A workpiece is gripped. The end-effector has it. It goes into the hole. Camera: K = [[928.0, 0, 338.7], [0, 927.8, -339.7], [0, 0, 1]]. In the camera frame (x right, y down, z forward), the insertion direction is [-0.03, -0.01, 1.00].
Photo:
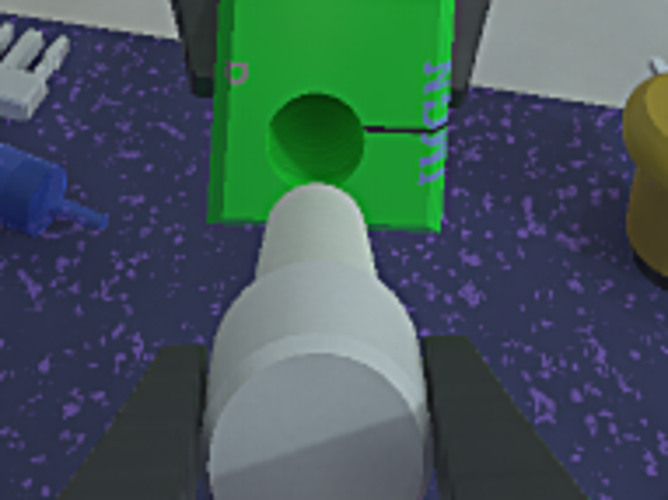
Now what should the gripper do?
Move the workpiece 2.7 mm away from the camera. Then guide it straight in.
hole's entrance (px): (315, 142)
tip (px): (315, 234)
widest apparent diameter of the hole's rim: 100 px
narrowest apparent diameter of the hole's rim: 97 px
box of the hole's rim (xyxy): [265, 93, 364, 191]
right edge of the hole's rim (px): (364, 140)
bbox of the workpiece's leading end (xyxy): [265, 183, 365, 284]
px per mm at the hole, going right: 6.8
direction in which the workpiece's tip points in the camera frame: [-0.03, 0.02, 1.00]

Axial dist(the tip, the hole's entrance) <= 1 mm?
no
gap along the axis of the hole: 26.1 mm
